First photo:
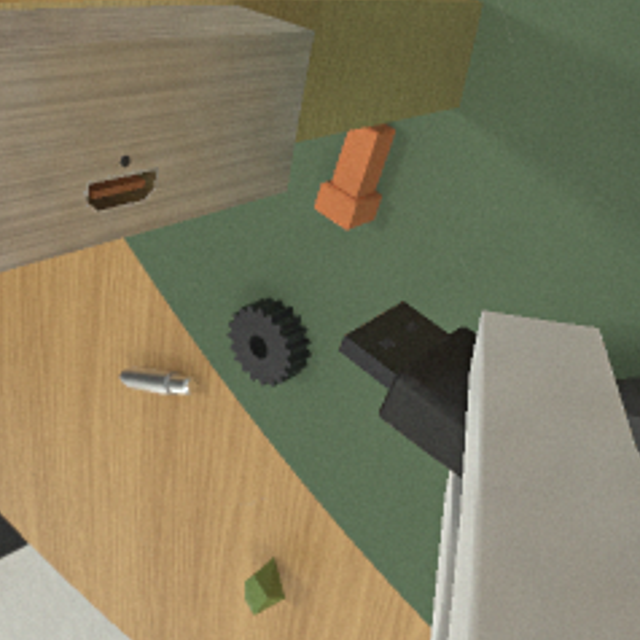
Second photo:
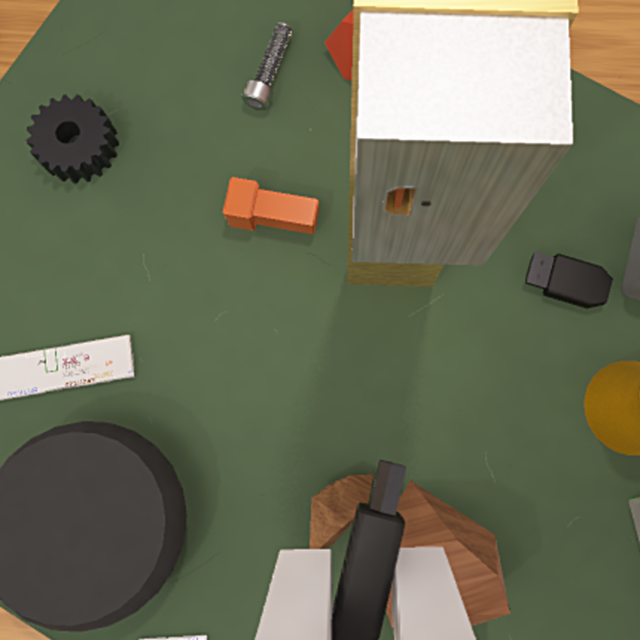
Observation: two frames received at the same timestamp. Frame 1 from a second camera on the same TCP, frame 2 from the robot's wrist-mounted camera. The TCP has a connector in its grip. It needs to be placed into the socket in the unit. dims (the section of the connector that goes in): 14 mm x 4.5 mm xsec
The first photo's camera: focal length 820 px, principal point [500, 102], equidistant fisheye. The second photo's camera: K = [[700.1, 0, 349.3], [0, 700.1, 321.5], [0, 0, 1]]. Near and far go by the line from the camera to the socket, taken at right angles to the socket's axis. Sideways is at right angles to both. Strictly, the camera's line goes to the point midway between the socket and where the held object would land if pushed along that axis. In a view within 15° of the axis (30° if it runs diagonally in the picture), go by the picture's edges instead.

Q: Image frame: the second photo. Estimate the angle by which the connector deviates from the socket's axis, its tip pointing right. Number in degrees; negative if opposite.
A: +12

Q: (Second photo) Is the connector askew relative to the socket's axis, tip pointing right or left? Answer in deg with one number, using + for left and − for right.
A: -12

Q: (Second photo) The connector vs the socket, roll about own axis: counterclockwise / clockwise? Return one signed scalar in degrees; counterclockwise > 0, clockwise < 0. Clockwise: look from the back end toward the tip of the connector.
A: +1
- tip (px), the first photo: [369, 328]
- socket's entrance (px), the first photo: [122, 191]
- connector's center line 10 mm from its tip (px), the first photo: [427, 372]
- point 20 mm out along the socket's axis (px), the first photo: [203, 238]
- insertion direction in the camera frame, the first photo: [-0.87, -0.29, 0.39]
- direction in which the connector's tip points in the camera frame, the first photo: [-0.81, -0.49, 0.33]
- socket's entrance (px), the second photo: [399, 201]
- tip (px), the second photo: [392, 462]
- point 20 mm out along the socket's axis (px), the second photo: [397, 299]
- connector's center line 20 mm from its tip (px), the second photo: [366, 571]
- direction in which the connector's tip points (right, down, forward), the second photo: [0.24, -0.96, 0.17]
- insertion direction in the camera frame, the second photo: [0.03, -0.98, 0.19]
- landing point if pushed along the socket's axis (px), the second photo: [396, 202]
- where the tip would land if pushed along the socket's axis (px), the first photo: [125, 193]
